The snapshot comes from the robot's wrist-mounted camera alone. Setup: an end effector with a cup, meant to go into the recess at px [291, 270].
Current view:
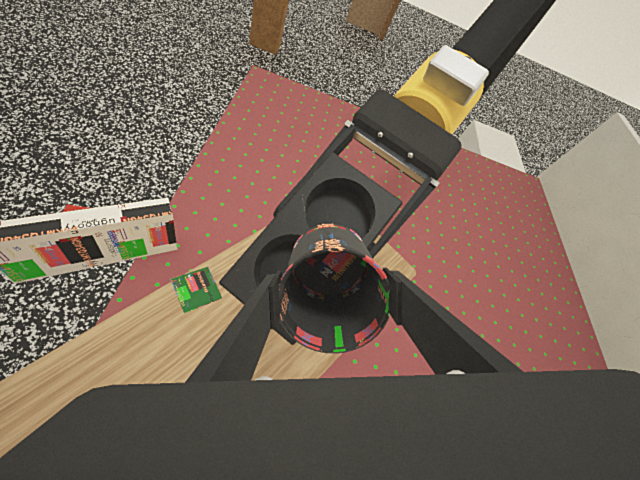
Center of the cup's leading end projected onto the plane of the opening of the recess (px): [328, 267]
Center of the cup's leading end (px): [329, 260]
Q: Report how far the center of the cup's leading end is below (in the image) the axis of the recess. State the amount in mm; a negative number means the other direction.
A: -2
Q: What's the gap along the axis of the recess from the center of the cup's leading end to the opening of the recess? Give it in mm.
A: Hard to tell from nearly end-on: about 15 to 41 mm. A look from the side would help.
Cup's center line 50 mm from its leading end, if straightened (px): [333, 244]
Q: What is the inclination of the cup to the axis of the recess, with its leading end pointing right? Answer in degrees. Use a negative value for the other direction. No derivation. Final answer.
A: 0
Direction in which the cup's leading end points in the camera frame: [-0.01, -0.28, 0.96]
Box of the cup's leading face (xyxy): [291, 223, 367, 295]
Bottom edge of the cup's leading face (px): [329, 295]
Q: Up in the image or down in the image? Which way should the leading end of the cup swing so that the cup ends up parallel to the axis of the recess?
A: Down
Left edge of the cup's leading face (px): [291, 260]
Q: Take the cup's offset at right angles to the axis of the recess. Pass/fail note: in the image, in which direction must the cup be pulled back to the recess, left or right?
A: Left
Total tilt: 30°
